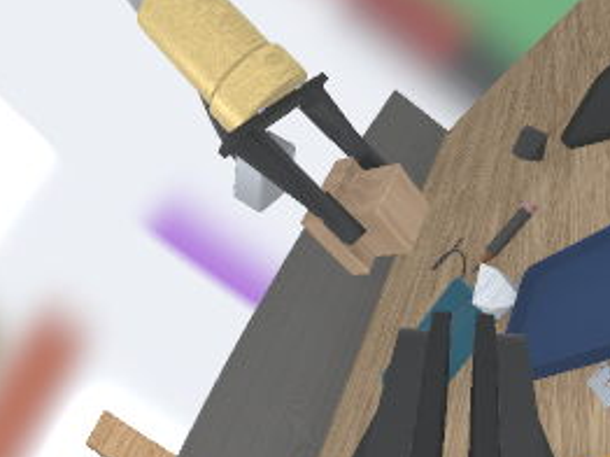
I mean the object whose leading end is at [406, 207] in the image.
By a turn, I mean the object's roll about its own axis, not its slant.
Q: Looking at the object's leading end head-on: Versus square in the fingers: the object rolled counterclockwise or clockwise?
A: counterclockwise
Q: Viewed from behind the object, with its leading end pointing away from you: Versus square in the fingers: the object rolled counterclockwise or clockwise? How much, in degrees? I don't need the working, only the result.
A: 15.7° clockwise
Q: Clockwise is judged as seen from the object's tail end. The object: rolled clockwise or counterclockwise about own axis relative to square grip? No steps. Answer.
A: clockwise
